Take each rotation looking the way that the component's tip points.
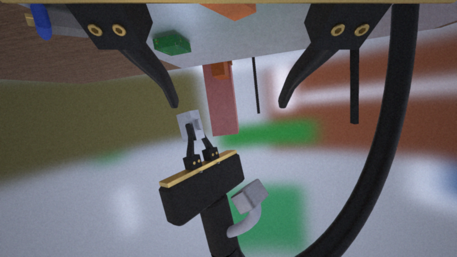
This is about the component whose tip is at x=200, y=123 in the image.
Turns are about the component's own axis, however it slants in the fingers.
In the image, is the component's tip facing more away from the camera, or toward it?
toward
